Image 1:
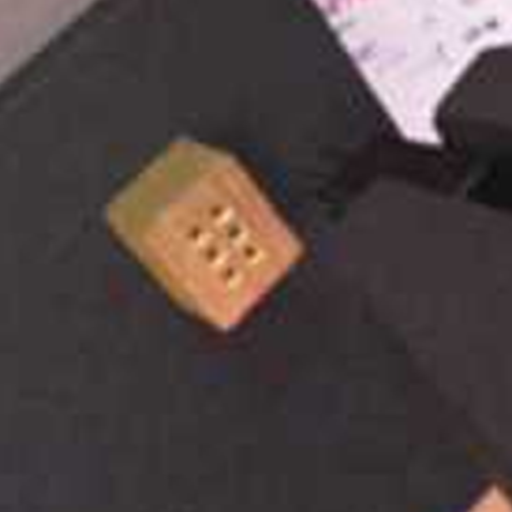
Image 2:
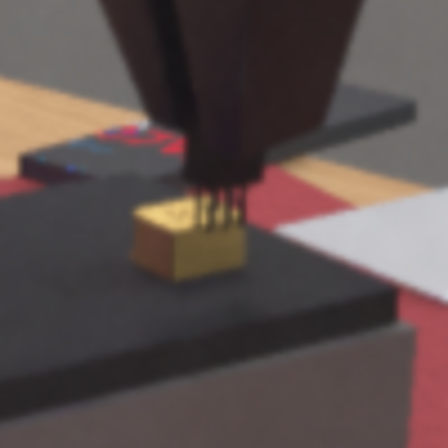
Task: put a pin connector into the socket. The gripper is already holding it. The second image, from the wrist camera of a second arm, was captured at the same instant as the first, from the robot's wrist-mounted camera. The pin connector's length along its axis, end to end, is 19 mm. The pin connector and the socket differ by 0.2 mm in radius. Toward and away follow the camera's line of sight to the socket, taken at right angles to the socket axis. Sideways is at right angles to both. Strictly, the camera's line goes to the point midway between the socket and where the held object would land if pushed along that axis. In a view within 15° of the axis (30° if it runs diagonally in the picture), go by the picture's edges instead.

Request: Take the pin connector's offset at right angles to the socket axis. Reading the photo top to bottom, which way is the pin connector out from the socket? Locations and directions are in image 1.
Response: Toward the top
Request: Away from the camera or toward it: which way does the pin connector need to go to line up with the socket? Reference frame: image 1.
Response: toward
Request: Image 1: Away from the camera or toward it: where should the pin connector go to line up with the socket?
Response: Toward it
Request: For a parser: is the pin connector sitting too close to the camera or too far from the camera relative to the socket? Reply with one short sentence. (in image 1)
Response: It is too far from the camera.
